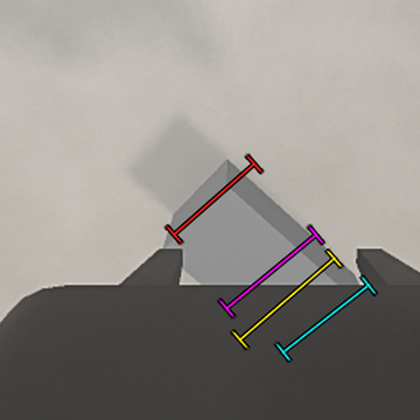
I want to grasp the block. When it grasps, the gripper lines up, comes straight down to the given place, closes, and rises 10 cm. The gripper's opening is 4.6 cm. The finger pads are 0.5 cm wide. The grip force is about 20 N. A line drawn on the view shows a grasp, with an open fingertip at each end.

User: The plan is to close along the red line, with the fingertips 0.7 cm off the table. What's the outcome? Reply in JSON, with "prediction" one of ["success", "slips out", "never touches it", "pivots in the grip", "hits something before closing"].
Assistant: {"prediction": "success"}
